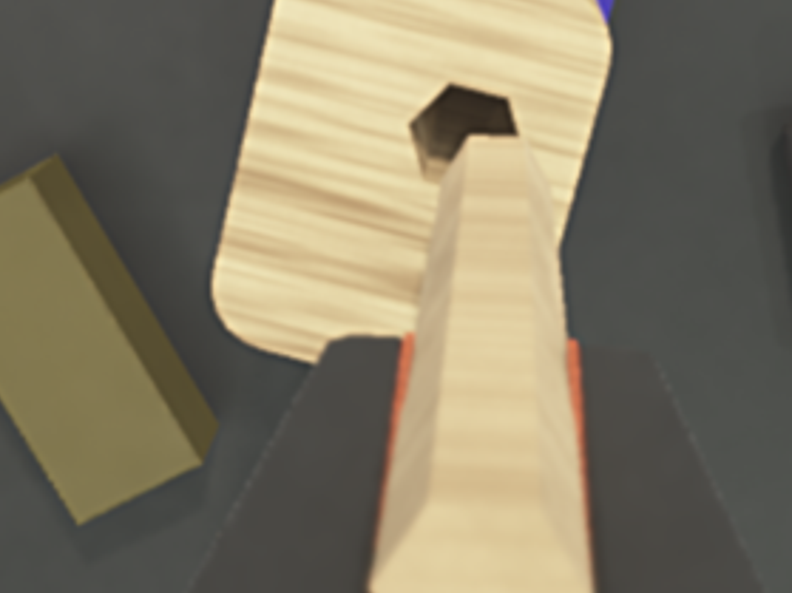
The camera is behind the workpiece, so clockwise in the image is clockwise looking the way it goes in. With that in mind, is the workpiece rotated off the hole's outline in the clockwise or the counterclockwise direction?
It's rotated off in the counterclockwise direction.
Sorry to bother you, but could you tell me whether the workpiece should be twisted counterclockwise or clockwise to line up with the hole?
Clockwise
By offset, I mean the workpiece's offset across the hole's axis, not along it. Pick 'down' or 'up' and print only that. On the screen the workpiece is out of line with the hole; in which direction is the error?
down
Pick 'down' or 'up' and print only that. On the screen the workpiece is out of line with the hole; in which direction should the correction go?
up
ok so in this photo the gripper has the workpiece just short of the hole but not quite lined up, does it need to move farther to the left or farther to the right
farther to the left
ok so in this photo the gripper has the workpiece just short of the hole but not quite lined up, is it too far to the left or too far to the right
too far to the right
